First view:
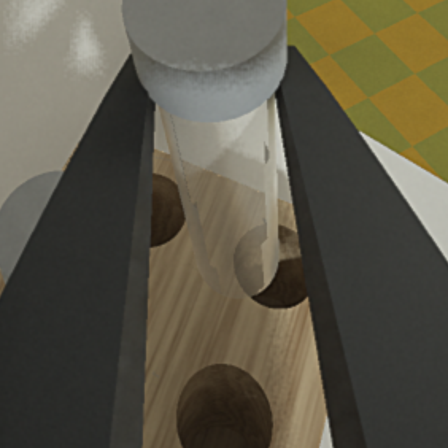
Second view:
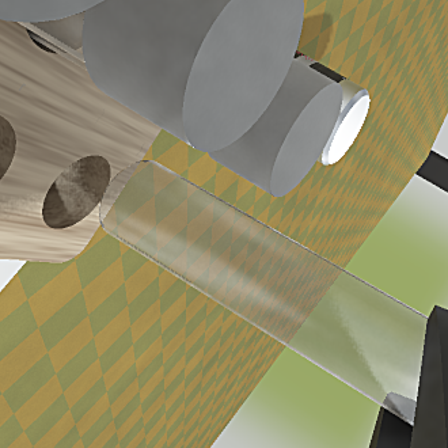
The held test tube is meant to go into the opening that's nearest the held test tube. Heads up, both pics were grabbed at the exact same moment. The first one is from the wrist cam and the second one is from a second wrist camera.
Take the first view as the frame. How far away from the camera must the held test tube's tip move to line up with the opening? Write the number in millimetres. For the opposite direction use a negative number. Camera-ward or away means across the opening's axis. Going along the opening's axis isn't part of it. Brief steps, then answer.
The first view: tip at (236, 254), opening at (275, 264)
The second view: tip at (130, 196), opening at (78, 192)
Let g be the gap along the axis, d the offset away from the first view's camera, and s the offset to the right in the first view
s ≈ -8.3 mm
In the first view it looks 0.1 mm out along the axis: 0.43 g + 0.9 d + 0.05 s = 0.1
In the second view it looks 8.2 mm out along the axis: 0.85 g + 0.48 d + 0.21 s = 8.2
Solving: g = 15.6 mm, d = -6.9 mm
So: 6.9
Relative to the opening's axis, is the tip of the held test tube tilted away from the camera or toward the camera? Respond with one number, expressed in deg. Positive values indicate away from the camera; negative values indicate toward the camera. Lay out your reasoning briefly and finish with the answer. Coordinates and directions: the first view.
If it were straight, the held test tube would be seen about 26° from end-on
It's seen about 19° from end-on
Its tail end leans 26 - 19 = 7° toward the camera, so its tip points away from the camera
So: 7
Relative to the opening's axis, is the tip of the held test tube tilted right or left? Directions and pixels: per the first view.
Right
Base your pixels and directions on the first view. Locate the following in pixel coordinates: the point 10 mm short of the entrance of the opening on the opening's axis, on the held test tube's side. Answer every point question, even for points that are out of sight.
(277, 242)
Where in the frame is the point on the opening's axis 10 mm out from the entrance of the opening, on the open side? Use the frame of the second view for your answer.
(114, 215)
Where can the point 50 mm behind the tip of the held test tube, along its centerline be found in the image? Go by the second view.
(334, 318)
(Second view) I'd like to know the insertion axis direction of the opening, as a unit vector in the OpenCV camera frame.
[-0.85, -0.51, 0.13]
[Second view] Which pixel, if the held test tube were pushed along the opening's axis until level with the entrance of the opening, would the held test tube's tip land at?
(71, 158)
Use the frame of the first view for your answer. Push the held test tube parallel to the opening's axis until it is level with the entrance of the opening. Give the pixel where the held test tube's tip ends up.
(234, 287)
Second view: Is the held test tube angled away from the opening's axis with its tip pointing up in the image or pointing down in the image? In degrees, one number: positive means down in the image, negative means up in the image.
1
